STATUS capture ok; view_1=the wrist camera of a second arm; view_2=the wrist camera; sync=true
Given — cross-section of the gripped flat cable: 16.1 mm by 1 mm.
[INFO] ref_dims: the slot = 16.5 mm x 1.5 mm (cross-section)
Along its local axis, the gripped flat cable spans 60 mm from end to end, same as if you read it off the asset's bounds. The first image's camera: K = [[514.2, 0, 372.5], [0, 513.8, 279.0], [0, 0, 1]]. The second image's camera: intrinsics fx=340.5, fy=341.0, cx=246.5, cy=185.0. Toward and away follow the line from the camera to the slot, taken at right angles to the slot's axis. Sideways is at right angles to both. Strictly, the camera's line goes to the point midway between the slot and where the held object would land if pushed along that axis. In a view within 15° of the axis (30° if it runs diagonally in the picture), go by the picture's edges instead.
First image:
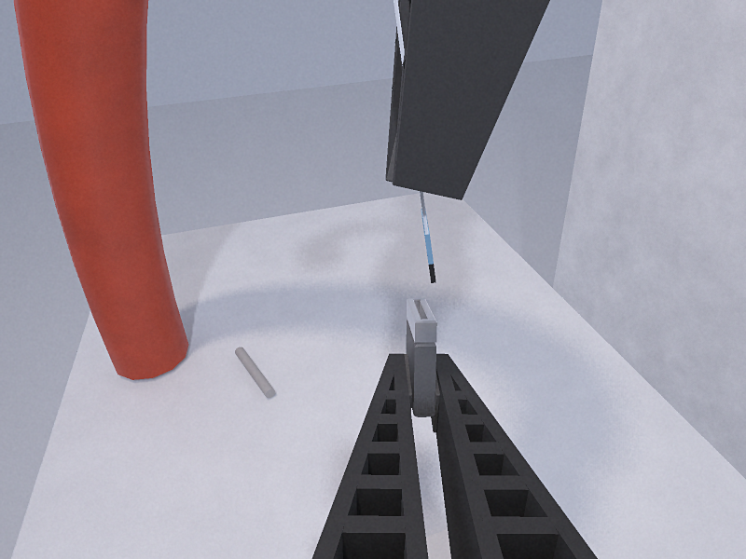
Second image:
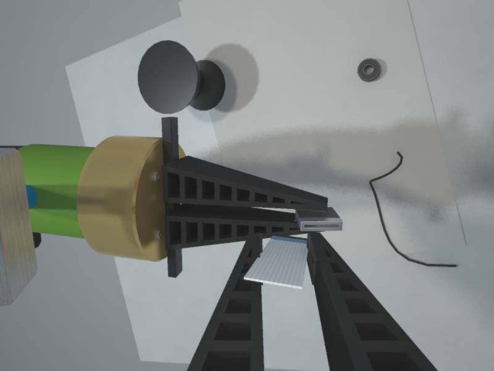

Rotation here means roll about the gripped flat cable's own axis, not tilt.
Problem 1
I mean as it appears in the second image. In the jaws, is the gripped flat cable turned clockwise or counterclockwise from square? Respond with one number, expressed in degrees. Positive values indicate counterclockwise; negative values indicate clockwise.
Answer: -6
